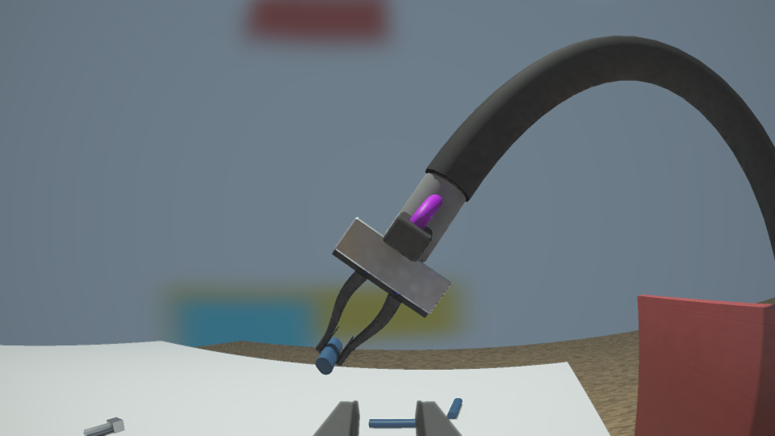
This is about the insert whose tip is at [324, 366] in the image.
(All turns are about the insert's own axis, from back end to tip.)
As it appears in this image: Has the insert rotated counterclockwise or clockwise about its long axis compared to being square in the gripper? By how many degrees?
Clockwise, 19°
